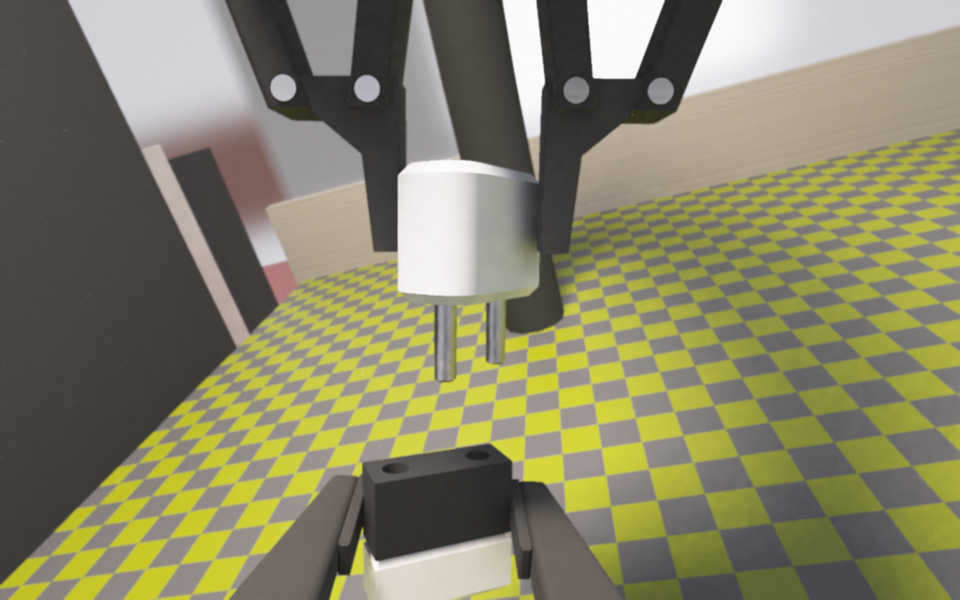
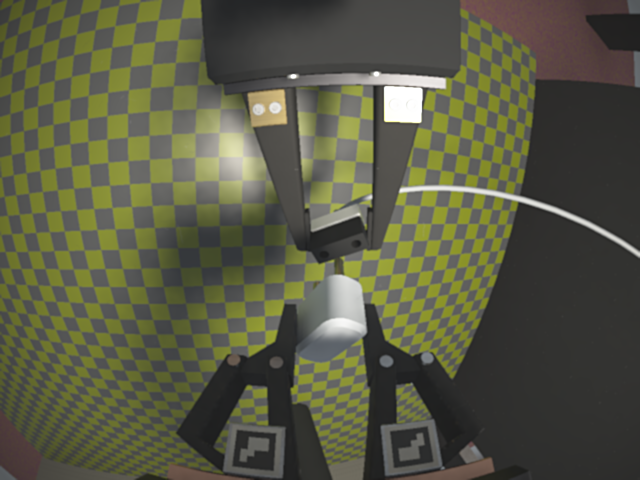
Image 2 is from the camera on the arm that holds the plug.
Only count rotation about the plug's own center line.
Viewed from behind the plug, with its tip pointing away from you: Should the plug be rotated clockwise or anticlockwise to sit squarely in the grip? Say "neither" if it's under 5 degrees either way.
anticlockwise
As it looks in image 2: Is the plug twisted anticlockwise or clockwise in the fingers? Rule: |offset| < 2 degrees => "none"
clockwise
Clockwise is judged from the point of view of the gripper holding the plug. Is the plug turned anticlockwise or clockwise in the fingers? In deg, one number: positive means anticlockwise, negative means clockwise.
-32
